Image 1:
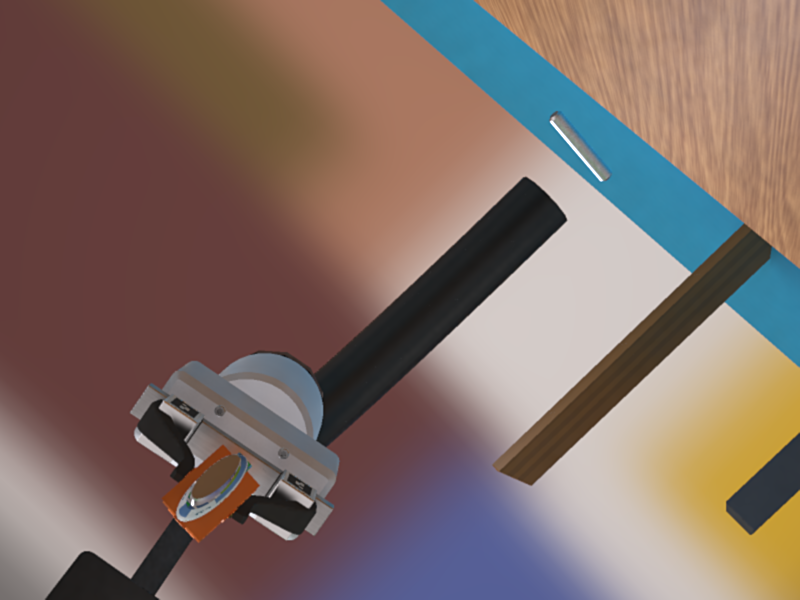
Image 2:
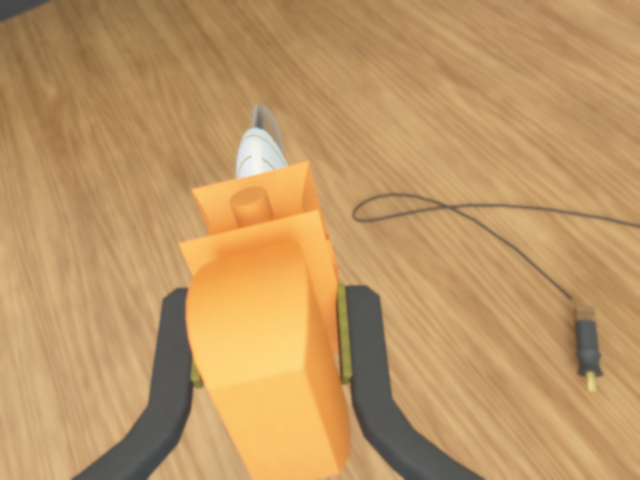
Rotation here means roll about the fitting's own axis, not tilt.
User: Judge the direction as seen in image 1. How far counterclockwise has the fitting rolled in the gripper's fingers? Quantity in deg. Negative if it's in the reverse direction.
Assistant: -14
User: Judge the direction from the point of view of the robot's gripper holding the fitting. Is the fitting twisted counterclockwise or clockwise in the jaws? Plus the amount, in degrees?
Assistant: 14 deg counterclockwise
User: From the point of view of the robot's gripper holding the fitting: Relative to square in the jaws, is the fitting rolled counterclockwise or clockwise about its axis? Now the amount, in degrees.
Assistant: 14 deg counterclockwise
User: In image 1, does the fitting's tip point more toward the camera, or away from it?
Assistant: toward
